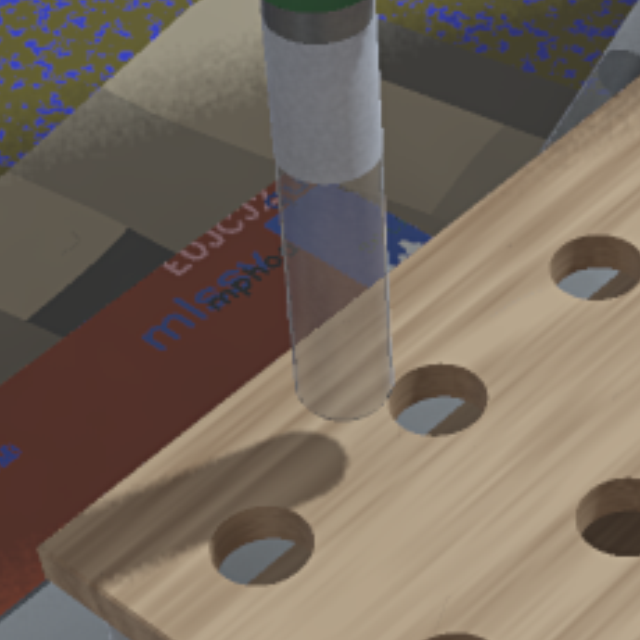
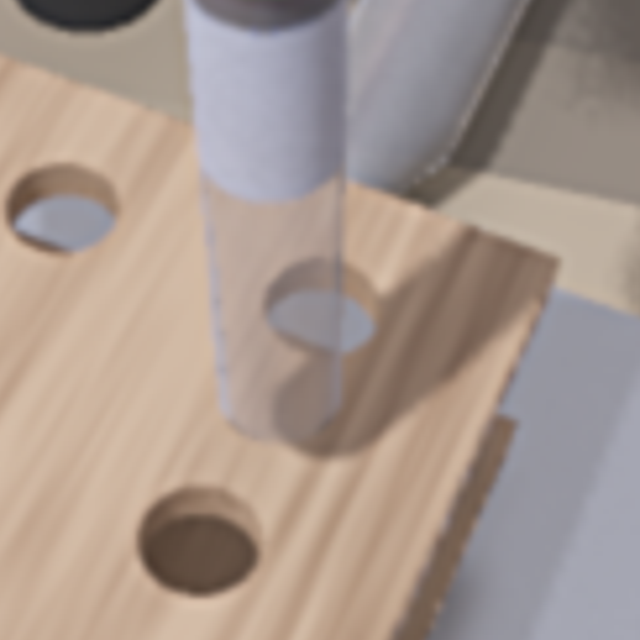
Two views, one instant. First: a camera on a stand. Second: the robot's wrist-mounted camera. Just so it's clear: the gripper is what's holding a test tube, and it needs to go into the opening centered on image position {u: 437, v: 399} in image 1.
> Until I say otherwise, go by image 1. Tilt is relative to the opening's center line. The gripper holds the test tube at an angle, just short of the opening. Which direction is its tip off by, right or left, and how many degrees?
Left, 3 degrees
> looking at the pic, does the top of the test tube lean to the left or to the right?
right
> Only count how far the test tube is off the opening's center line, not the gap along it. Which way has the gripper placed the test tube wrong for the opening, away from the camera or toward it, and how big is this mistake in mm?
Toward the camera, 5.8 mm.
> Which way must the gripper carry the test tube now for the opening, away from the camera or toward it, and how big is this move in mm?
Away from the camera, 5.8 mm.
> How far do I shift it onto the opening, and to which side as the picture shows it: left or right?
10.1 mm to the right
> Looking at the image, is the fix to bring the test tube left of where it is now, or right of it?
The fix is to bring it right.
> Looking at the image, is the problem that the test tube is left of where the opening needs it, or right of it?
It's left of it.
